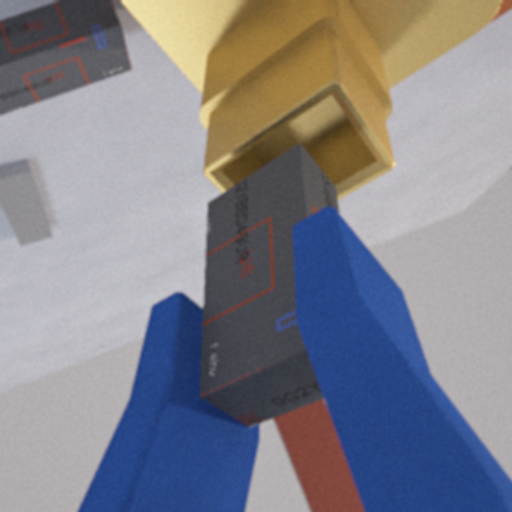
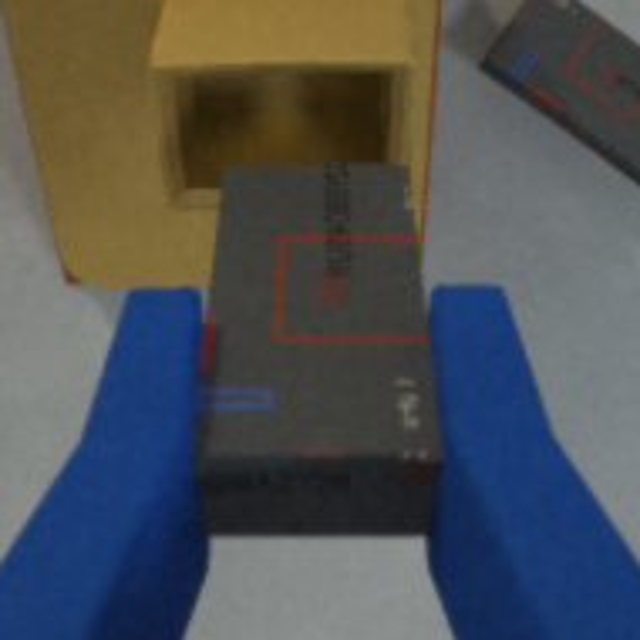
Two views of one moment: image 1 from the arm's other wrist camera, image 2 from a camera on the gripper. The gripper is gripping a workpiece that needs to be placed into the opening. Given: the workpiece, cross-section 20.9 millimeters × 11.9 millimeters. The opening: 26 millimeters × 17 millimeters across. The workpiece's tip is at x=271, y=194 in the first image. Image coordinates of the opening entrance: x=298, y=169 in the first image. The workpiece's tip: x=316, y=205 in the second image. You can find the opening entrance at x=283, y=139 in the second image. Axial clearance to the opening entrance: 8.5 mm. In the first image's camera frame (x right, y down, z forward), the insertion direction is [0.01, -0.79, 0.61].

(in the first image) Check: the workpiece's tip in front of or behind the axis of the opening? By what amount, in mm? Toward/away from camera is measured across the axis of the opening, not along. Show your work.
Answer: The first image: tip at x=271, y=194, opening at x=298, y=169
The second image: tip at x=316, y=205, opening at x=283, y=139
Let g be the gap along the axis, d the offset away from the first image's camera, and s the offset to the right in the first image
s ≈ -5.3 mm
In the first image it looks 4.0 mm out along the axis: 0.58 g + 0.81 d + 0.03 s = 4.0
In the second image it looks 7.7 mm out along the axis: 0.56 g - 0.71 d - 0.42 s = 7.7
Solving: g = 8.5 mm, d = -1.0 mm
Answer: in front, 1.0 mm

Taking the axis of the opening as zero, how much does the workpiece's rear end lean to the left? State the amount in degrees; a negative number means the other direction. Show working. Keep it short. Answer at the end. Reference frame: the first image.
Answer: Tip at x=271, y=194
30 mm back along its center line: x=277, y=319
If it were straight, that would be at x=271, y=315
The difference has a component of 5.7 px to the right
At about 6.37 px/mm, that's 5.7 / 6.37 = 0.9 mm
Its rear end leans asin(0.9 / 30) = 2° that way, so its tip points to the left
Answer: -2

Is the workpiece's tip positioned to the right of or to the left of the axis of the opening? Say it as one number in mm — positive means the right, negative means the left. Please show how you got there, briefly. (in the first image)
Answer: Tip at x=271, y=194, opening at x=298, y=169
Gap along the axis ≈ 8.5 mm
Pushed straight in, it lands at x=270, y=166
Its miss has a component of 27.2 px to the left
Scale that way ≈ 5.13 px/mm
Offset = 27.2 / 5.13 = 5.3 mm
Answer: -5.3

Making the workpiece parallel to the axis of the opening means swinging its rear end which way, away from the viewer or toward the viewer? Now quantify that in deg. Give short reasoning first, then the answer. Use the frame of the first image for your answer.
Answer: If it were straight, the workpiece would be seen about 38° from end-on
It's seen about 39° from end-on
Its rear end leans 39 - 38 = 1° away from the viewer, so its tip points toward the viewer
Answer: toward, 1°

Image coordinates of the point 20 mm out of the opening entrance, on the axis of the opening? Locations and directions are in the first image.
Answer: x=301, y=238

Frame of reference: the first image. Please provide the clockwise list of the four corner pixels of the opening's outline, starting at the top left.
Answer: x=219, y=173, x=332, y=99, x=378, y=165, x=270, y=227

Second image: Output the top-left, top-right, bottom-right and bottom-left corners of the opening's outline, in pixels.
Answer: x=170, y=83, x=393, y=79, x=388, y=193, x=184, y=196

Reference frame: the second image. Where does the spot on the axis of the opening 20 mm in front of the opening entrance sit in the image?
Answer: x=281, y=243

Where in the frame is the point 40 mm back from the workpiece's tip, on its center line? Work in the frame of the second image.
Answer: x=317, y=468

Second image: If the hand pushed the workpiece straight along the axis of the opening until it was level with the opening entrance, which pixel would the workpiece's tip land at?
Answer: x=315, y=163
